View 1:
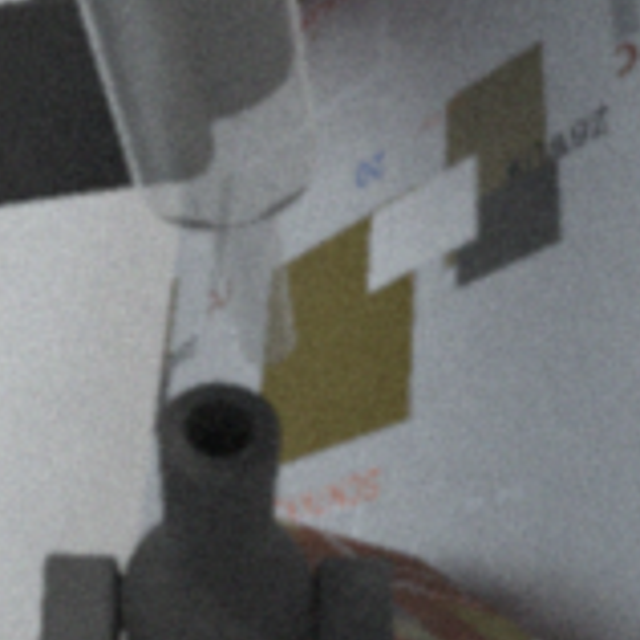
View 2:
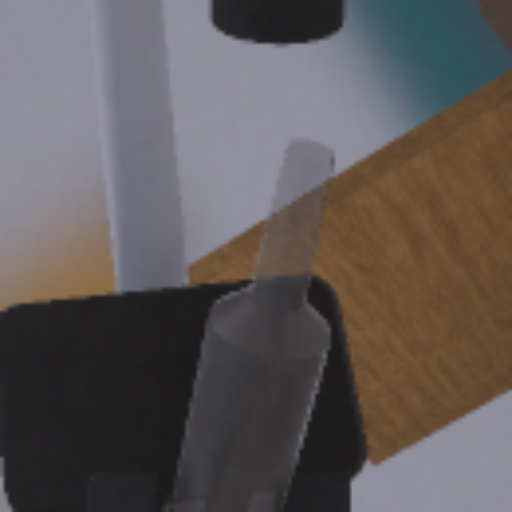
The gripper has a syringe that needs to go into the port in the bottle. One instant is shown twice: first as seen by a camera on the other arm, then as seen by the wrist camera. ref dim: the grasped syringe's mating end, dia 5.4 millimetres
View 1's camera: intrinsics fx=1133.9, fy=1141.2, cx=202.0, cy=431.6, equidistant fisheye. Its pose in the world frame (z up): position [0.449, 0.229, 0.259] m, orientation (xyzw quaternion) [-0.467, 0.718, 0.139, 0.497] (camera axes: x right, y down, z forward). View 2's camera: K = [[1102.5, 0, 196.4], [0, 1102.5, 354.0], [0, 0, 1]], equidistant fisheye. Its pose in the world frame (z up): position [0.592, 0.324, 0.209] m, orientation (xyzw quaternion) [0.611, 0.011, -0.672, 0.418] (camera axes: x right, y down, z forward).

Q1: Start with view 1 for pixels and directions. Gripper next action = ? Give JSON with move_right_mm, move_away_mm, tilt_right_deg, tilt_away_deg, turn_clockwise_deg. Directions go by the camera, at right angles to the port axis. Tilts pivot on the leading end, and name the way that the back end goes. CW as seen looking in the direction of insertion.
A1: {"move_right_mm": -3.6, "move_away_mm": 0.5, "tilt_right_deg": 10, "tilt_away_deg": 2, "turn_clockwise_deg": 0}
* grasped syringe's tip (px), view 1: (265, 343)
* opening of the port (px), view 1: (219, 428)
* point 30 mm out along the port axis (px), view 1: (221, 158)
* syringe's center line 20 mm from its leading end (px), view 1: (223, 148)
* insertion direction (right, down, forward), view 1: [0.01, 0.58, 0.81]
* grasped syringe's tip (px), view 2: (311, 150)
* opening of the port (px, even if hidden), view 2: (277, 24)
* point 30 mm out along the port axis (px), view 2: (269, 327)
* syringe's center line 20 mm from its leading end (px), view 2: (267, 336)
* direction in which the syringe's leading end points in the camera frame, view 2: [0.16, -0.81, -0.56]
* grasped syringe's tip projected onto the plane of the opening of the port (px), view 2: (316, 20)
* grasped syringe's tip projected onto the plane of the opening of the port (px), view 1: (260, 435)
